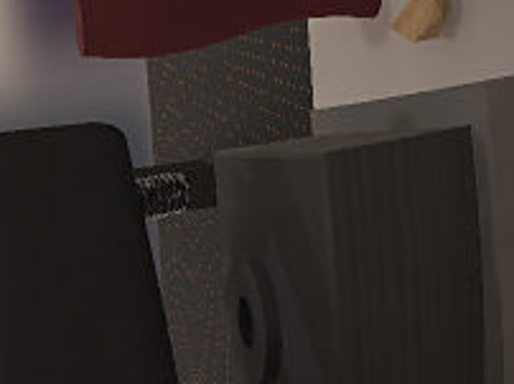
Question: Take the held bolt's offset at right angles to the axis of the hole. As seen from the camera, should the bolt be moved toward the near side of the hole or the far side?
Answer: near

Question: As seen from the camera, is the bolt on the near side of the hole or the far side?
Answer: far

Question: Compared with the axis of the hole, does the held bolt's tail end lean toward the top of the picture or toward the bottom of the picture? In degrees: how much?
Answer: 4° down

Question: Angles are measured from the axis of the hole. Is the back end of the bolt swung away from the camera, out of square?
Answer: No

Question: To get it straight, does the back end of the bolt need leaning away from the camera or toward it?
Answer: Away from the camera
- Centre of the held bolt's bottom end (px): [181, 191]
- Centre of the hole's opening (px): [245, 322]
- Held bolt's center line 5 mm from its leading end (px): [149, 198]
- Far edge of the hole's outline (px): [238, 321]
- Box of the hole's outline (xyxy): [238, 295, 253, 348]
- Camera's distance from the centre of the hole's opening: 12.3 cm
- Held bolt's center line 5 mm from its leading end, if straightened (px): [147, 196]
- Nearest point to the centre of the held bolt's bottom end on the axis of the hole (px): [203, 329]
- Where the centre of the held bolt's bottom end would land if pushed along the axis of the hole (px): [221, 185]
